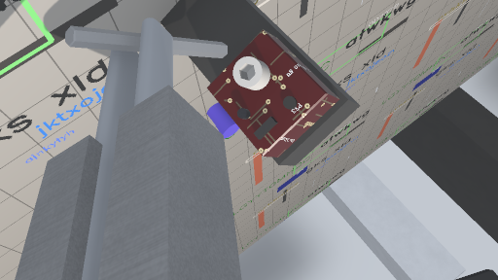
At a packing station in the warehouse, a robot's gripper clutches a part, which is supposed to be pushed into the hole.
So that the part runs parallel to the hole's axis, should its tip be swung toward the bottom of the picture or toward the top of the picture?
Down
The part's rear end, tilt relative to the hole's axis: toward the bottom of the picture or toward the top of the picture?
Down
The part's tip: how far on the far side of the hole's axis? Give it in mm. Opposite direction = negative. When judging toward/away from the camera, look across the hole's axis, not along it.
+8.5
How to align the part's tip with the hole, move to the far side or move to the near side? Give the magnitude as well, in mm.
Near side, 8.5 mm
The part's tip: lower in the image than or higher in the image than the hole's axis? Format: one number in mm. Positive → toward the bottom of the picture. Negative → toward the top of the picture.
-4.0
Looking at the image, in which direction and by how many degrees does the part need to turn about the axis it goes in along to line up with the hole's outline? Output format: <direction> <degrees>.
counterclockwise 15.5
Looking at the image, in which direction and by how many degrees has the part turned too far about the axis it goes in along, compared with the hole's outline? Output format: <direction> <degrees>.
clockwise 15.5
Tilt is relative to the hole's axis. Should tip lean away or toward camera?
away
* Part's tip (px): (222, 50)
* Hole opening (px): (247, 71)
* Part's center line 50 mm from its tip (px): (118, 40)
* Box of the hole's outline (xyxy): [239, 63, 255, 80]
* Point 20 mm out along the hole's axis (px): (224, 62)
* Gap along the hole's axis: 9.4 mm
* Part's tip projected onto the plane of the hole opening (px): (233, 54)
